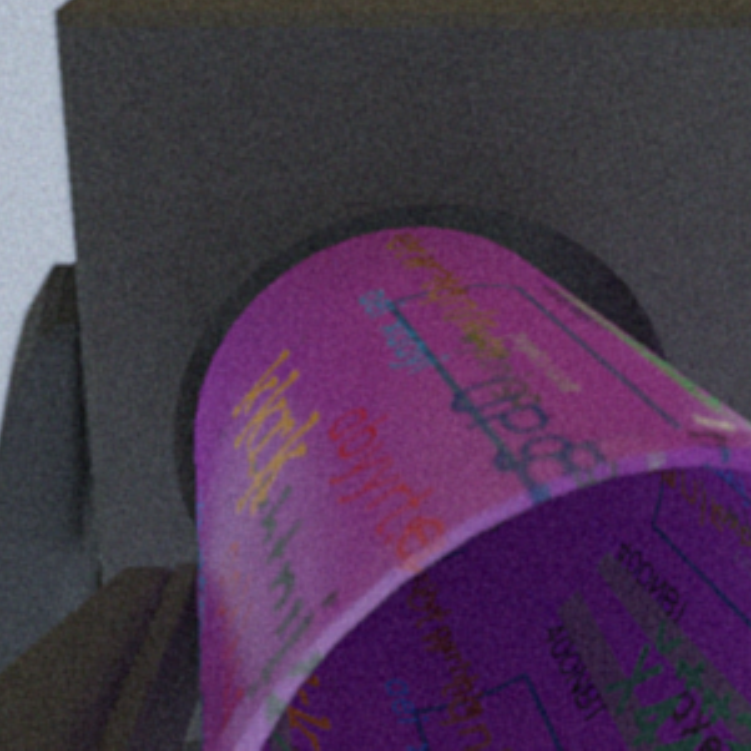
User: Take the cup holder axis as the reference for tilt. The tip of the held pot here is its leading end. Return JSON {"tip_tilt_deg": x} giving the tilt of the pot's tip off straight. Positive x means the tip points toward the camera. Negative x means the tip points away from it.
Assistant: {"tip_tilt_deg": 2}
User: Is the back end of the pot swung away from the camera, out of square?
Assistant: Yes
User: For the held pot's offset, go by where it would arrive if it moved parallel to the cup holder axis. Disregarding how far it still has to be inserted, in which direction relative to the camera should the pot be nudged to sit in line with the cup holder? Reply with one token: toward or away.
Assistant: away
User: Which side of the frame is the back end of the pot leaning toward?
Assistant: Right
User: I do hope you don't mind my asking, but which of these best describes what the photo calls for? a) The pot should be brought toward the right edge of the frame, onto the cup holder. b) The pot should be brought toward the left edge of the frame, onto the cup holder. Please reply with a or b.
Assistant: a
